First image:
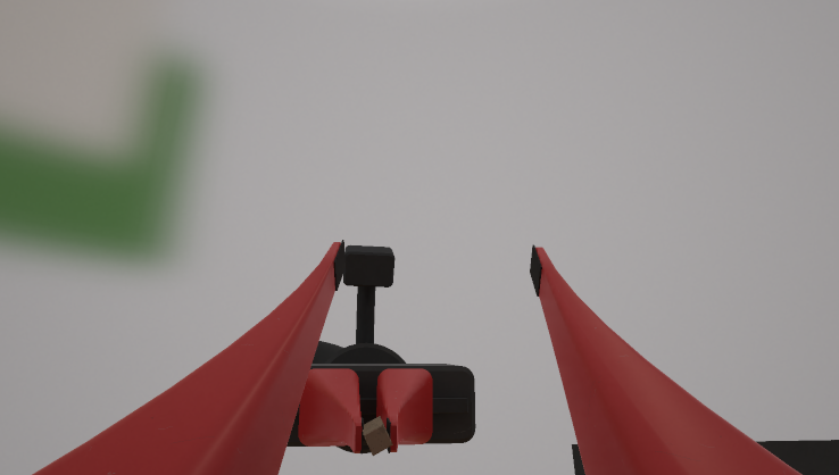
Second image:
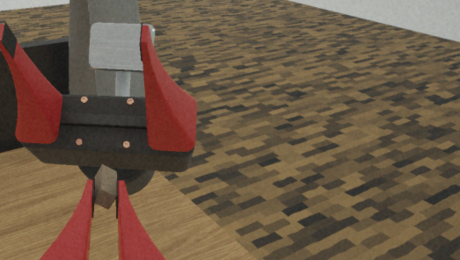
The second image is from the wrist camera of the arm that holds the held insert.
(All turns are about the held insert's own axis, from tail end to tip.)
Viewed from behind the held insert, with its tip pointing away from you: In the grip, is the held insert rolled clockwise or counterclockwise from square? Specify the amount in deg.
Clockwise, 27°

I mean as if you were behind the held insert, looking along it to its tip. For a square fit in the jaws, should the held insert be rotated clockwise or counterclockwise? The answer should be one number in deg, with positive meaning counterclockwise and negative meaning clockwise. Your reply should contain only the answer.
27
